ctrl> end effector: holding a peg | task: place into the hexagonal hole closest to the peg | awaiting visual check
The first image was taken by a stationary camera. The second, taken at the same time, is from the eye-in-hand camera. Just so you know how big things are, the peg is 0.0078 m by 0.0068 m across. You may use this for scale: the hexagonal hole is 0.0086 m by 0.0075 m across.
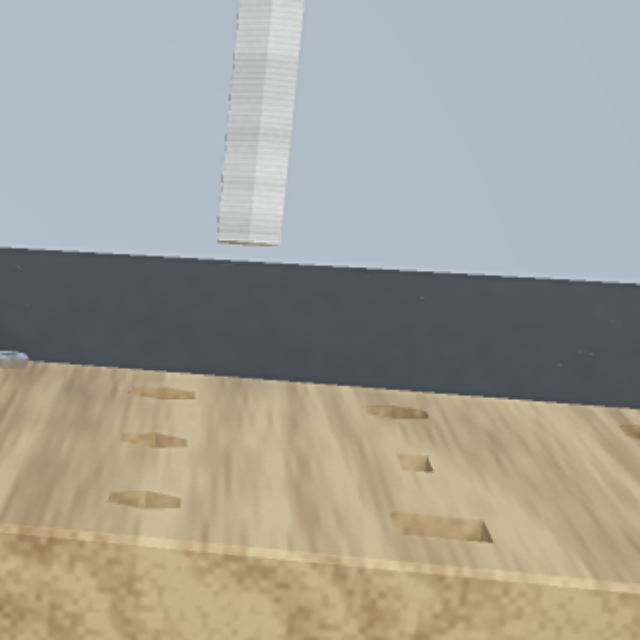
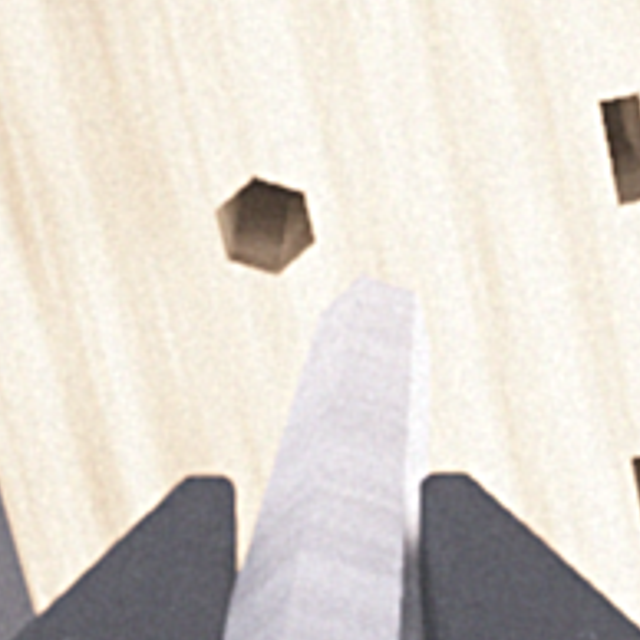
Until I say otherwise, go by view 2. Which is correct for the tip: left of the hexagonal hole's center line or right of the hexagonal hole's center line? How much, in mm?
9 mm right
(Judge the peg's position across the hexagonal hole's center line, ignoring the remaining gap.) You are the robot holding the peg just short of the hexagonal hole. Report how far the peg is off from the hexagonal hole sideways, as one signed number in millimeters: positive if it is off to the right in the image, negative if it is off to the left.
+9 mm
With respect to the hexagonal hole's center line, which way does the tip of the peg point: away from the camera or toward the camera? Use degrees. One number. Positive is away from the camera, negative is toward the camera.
7
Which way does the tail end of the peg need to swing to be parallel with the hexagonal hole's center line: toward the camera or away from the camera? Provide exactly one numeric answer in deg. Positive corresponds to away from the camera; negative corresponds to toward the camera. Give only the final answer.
7
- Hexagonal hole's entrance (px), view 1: (154, 440)
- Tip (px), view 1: (247, 244)
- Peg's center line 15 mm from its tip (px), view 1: (260, 108)
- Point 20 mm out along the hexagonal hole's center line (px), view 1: (170, 268)
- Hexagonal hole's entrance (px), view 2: (265, 226)
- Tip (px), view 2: (374, 328)
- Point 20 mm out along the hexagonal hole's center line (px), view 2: (252, 302)
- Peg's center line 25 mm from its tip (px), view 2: (361, 412)
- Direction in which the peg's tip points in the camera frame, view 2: [0.06, -0.14, 0.99]
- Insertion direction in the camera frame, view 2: [0.03, -0.27, 0.96]
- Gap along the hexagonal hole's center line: 24 mm
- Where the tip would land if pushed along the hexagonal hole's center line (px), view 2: (373, 235)
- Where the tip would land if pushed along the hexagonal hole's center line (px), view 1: (226, 451)
